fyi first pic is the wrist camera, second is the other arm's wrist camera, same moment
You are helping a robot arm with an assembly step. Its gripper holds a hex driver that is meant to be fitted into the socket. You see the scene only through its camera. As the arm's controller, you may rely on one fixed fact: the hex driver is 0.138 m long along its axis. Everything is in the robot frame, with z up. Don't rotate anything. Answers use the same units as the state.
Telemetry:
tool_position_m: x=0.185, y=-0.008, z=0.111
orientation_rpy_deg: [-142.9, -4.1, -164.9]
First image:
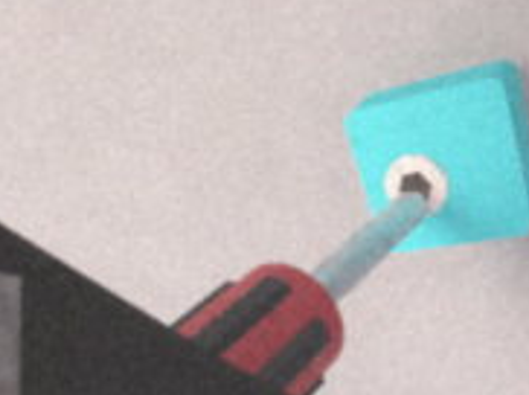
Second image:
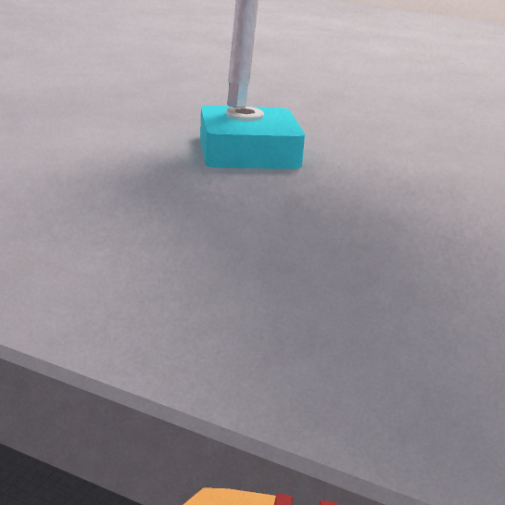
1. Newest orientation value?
[-142.9, -4.1, -164.9]
